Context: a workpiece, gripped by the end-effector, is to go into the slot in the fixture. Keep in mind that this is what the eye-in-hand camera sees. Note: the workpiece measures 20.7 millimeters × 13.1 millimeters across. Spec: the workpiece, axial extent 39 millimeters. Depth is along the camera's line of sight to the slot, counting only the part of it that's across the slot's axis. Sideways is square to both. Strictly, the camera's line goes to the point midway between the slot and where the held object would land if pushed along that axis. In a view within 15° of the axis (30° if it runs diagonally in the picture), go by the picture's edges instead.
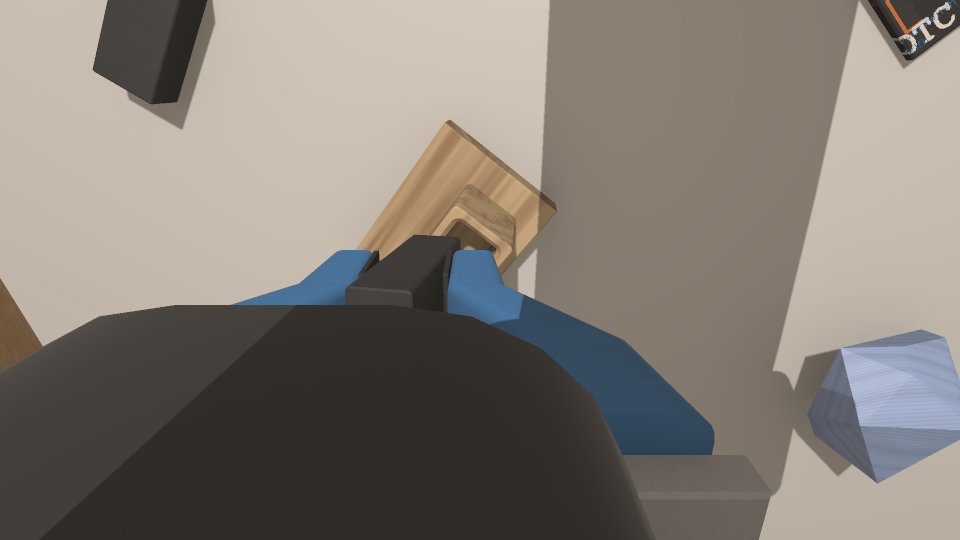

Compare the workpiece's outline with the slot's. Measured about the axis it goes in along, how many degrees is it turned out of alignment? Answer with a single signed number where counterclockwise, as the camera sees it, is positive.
+37 degrees

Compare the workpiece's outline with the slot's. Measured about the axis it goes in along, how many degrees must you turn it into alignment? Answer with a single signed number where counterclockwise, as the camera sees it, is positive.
-37 degrees

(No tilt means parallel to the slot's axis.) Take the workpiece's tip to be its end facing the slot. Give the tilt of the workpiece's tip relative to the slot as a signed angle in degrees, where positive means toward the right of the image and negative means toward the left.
+6°

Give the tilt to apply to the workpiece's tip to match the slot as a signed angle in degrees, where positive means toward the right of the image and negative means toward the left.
-6°

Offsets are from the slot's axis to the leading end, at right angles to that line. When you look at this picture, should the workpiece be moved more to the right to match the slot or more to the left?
right

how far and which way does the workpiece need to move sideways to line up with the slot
3.6 mm right

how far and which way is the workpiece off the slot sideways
3.6 mm left
